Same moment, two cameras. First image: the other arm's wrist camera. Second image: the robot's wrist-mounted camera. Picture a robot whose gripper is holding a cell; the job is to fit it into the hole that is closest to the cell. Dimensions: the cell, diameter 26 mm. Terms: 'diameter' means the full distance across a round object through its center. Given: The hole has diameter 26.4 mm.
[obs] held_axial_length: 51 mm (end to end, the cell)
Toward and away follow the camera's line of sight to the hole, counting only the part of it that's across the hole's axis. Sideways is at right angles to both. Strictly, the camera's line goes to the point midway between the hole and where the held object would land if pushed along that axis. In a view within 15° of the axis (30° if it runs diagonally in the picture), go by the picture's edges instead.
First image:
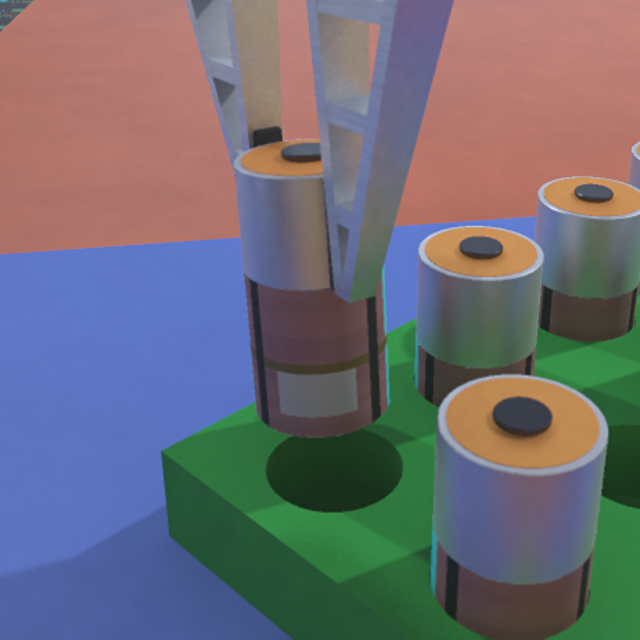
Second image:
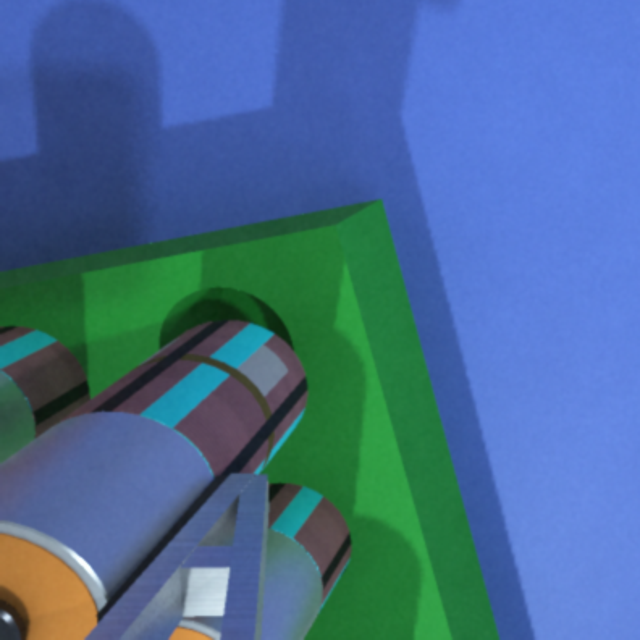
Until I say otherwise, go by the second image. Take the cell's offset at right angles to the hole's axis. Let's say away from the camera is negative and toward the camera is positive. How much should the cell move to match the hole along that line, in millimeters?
-4.6 mm
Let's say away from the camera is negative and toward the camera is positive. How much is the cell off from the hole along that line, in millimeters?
+4.6 mm
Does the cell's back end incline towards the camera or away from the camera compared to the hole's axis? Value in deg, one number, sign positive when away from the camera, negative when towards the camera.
-4
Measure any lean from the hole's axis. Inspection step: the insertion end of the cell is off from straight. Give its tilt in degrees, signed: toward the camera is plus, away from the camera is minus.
-4°
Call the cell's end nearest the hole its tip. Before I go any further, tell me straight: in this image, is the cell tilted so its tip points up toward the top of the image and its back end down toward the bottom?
Yes
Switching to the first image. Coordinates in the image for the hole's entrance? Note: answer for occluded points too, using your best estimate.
(334,466)
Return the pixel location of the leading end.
(323,403)
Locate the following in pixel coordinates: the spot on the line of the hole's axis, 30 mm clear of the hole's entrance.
(333,330)
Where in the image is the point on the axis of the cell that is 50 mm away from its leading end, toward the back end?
(306,155)
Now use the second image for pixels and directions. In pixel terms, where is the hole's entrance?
(226,351)
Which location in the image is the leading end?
(233,387)
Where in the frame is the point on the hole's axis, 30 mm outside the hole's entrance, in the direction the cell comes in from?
(98,443)
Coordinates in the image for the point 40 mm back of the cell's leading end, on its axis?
(57,557)
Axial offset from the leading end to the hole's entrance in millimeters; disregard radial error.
9.6 mm
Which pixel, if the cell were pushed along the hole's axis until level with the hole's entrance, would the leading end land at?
(264,361)
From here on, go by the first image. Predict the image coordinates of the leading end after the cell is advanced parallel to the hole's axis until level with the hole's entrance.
(323,443)
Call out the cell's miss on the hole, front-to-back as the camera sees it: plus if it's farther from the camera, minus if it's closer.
+7.3 mm
